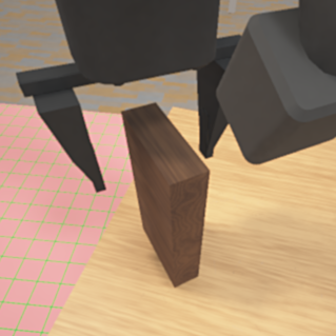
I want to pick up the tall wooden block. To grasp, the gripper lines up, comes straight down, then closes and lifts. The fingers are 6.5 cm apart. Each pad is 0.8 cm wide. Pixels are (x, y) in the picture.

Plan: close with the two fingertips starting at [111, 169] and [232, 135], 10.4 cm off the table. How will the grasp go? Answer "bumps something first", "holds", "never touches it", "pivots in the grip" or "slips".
holds
